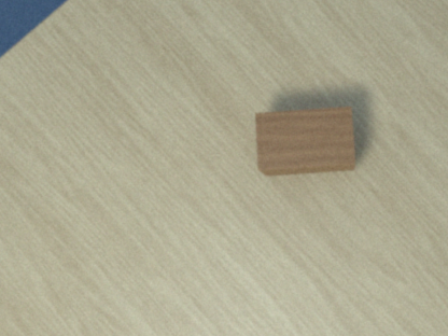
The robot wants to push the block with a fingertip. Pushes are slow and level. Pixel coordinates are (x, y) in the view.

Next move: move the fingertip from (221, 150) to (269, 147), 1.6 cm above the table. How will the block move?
It slides along with almost no turn.
